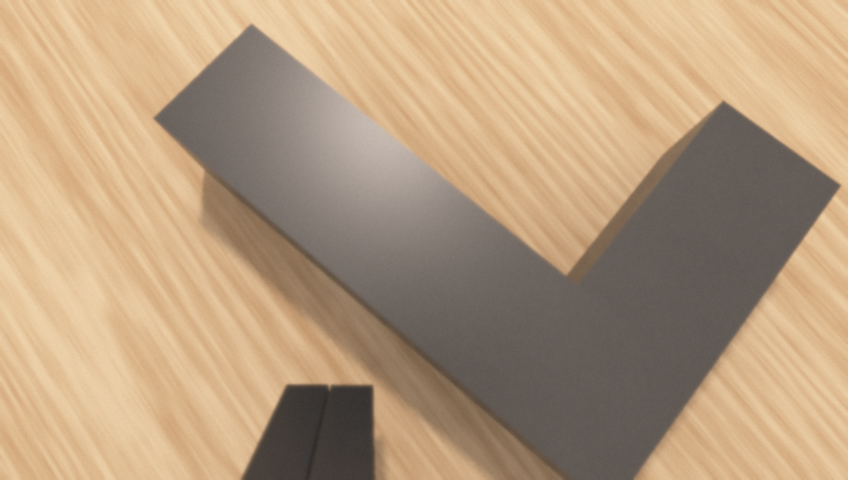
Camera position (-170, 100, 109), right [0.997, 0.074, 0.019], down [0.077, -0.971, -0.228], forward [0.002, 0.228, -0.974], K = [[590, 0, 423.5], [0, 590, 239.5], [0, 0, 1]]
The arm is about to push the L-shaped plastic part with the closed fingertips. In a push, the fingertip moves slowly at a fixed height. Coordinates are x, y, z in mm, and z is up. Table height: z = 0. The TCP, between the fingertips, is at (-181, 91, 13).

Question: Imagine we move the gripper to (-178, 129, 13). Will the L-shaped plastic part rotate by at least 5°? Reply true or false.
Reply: true
